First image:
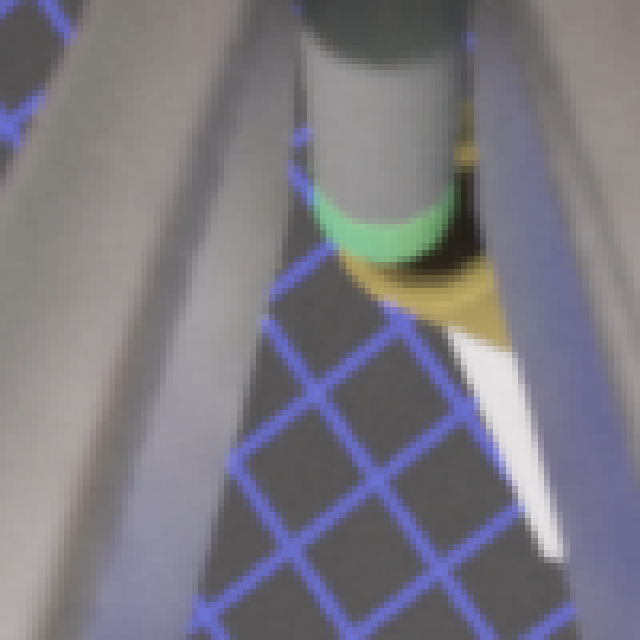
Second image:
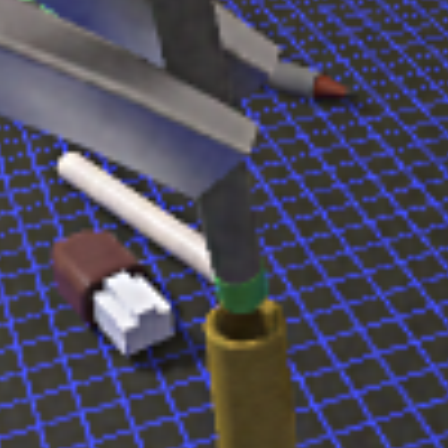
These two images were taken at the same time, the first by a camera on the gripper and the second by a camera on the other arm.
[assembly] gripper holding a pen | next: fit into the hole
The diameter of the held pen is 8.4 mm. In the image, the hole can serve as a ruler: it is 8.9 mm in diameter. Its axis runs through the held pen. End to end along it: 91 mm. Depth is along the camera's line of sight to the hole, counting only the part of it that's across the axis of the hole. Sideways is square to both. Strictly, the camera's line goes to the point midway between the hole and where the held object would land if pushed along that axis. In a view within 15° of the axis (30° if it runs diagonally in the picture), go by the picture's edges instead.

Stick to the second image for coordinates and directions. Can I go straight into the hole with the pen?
Not yet. Swing the pen's back end 4° right and 20° away from the camera, pivoting on its leading end. Shift the pen 0.2 cm towards the camera. Then guide it straight in.
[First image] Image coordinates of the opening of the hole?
(429, 202)
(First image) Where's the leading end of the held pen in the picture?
(384, 198)
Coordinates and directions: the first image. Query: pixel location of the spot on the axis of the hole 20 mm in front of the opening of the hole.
(309, 137)
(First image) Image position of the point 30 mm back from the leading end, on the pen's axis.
(384, 49)
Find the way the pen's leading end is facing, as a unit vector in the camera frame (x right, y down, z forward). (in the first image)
[0.00, 0.39, 0.92]
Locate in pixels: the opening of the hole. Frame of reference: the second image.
(244, 319)
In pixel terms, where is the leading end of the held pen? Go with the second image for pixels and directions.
(243, 293)
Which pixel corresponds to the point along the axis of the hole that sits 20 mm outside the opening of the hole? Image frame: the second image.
(233, 212)
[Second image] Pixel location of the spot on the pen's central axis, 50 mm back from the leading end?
(200, 89)
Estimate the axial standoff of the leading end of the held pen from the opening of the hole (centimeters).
0.4 cm
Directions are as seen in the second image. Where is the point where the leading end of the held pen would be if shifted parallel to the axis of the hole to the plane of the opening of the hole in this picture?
(245, 313)
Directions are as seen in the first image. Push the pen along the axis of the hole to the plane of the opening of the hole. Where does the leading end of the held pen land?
(405, 209)
